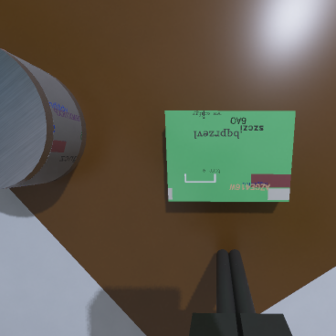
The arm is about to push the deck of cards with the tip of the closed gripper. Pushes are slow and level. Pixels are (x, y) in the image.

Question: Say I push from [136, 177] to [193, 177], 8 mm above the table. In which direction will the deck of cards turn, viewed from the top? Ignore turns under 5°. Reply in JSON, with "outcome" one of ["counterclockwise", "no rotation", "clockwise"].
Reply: {"outcome": "counterclockwise"}
